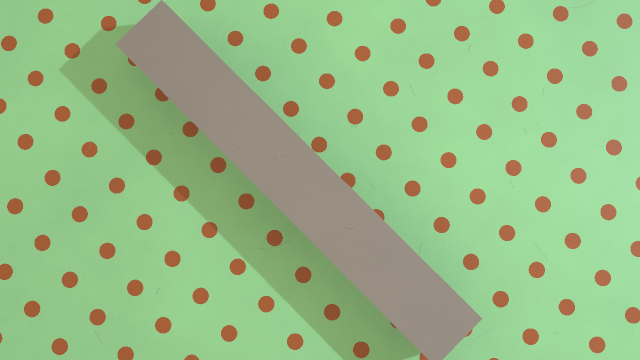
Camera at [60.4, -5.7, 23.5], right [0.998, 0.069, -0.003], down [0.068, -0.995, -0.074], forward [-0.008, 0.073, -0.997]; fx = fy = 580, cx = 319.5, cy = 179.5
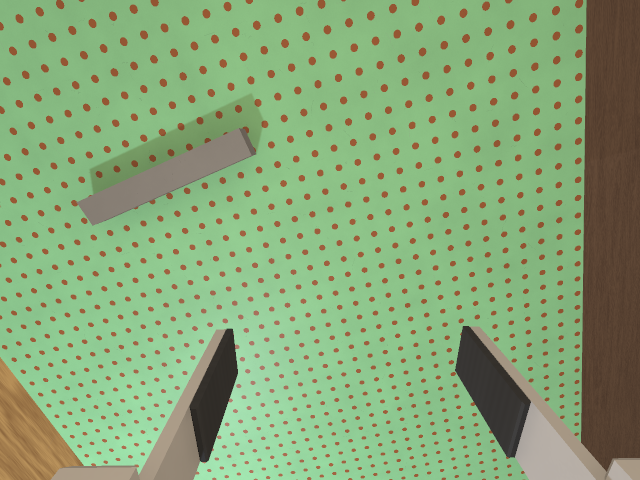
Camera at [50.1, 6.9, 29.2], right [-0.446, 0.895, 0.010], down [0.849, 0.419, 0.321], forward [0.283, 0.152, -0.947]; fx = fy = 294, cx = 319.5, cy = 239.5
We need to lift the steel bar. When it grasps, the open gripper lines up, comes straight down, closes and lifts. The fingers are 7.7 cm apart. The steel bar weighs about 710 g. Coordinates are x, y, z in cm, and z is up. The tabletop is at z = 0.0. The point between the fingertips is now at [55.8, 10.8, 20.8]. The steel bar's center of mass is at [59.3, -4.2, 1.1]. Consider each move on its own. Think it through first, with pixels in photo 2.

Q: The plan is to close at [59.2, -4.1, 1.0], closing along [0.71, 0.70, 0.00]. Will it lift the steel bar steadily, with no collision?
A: Open fingertips: [150, 135] and [188, 214]
Their height above the table: 1.0 cm
Way in: clear.
The fingers overlap it by 1.2 cm from their tips.
Width at the pads: 2.5 cm
Once gripped, the pads press on it head-on.
Weight: about 710 g
Center of mass: [167, 177], 0.2 cm horizontally from the middle of where it's gripped
The pads can hold that.
Answer: Yes.

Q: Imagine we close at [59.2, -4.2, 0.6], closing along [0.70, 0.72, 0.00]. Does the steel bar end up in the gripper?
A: Open fingertips: [150, 135] and [189, 213]
Their height above the table: 0.6 cm
Way in: clear.
The fingers overlap it by 1.6 cm from their tips.
Width at the pads: 2.4 cm
Once gripped, the pads press on it head-on.
Weight: about 710 g
Center of mass: [167, 177], 0.1 cm horizontally from the middle of where it's gripped
The pads can hold that.
Answer: Yes.

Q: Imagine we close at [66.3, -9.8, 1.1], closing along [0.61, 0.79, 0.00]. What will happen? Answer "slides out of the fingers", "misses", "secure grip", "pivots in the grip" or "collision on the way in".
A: Open fingertips: [63, 181] and [115, 250]
Their height above the table: 1.1 cm
Way in: clear.
The fingers overlap it by 1.1 cm from their tips.
Width at the pads: 2.3 cm
Once gripped, the pads press on it head-on.
Weight: about 710 g
Center of mass: [167, 177], 8.3 cm horizontally from the middle of where it's gripped
That's more twist than the pads can resist.
Answer: pivots in the grip

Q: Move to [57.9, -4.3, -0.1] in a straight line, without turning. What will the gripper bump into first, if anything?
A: Path of the gripper's tip: [347, 349] to [177, 162]
Height above the table: 20.8 cm to -0.1 cm
After 23.1 cm, a finger hits the steel bar at [228, 159].
Answer: The steel bar

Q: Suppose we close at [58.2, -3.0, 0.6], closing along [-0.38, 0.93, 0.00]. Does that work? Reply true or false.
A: Open fingertips: [144, 168] and [226, 175]
Their height above the table: 0.6 cm
Way in: a finger hits the steel bar at [223, 166].
Answer: false

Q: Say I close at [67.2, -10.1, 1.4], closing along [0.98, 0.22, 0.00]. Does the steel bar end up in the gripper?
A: Open fingertips: [83, 259] and [82, 185]
Their height above the table: 1.4 cm
Way in: clear.
The fingers overlap it by 0.9 cm from their tips.
They only catch its edge, so the first finger pushes it aside.
Answer: No.
